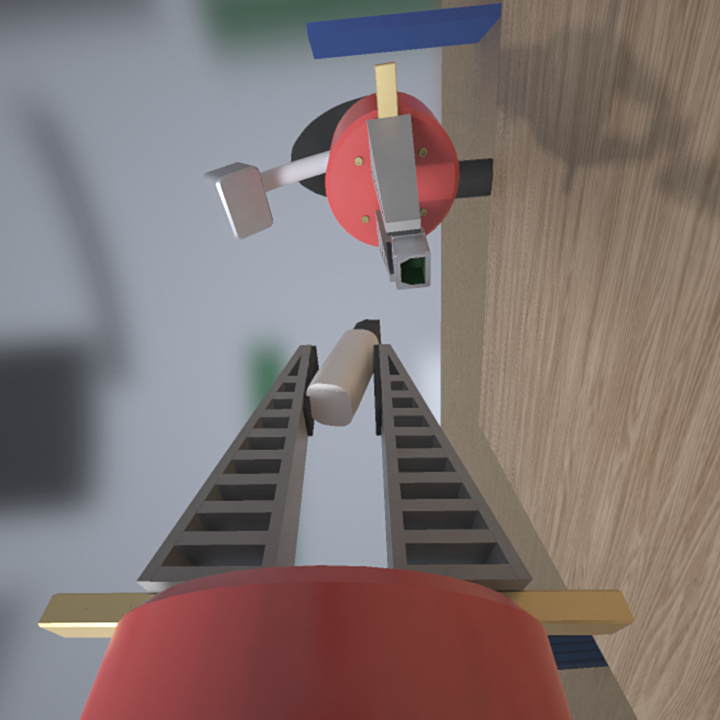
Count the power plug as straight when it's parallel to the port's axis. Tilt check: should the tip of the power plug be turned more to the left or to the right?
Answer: left
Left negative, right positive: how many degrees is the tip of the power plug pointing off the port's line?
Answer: 14°
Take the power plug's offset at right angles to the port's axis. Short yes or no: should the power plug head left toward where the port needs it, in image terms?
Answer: No
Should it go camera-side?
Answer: Yes.
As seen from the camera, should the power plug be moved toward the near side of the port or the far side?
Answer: near
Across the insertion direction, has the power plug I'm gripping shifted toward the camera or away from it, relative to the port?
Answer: It has shifted away from the camera.
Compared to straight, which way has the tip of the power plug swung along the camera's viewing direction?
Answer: Away from the camera
